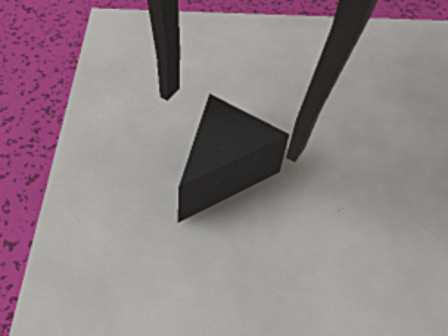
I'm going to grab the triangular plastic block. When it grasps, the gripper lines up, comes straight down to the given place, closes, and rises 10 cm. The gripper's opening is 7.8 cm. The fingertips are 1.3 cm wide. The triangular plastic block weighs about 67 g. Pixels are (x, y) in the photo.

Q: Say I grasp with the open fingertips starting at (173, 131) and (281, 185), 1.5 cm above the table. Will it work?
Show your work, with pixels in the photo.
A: Way in: clear.
The fingers overlap it by 2.1 cm from their tips.
Width at the pads: 4.4 cm
Once gripped, the pads press on it about 20° from head-on.
Weight: about 67 g
Center of mass: (224, 155), 0.1 cm horizontally from the middle of where it's gripped
The pads can hold that.
Answer: Yes.
